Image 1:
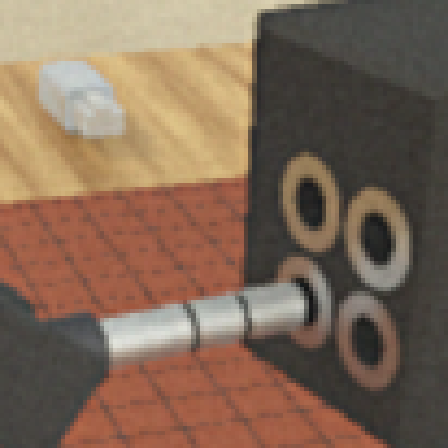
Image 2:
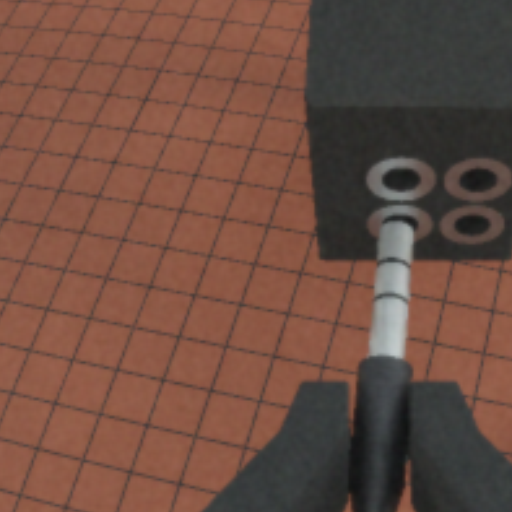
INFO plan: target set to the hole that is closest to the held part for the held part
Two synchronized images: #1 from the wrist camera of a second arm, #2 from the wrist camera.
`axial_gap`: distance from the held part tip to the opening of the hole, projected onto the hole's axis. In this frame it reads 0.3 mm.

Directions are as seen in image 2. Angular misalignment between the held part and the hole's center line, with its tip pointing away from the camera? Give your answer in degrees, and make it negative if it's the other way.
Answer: 0
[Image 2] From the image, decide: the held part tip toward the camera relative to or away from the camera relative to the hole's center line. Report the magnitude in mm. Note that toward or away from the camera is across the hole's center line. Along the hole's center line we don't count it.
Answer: Away, 0.5 mm
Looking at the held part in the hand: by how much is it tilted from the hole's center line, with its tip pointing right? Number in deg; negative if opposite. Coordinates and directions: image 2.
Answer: +4
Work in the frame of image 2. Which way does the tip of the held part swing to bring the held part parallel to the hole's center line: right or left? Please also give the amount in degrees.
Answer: Left, 4°
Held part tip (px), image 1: (298, 304)
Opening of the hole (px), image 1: (303, 301)
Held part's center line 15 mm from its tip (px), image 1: (198, 325)
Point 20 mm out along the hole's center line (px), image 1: (174, 334)
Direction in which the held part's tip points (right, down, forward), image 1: [0.91, -0.23, 0.35]
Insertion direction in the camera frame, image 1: [0.87, -0.26, 0.41]
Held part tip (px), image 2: (396, 227)
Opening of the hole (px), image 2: (399, 224)
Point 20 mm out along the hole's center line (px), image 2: (401, 315)
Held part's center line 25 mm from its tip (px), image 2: (387, 343)
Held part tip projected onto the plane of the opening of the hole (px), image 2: (396, 226)
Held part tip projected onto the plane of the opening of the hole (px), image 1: (300, 303)
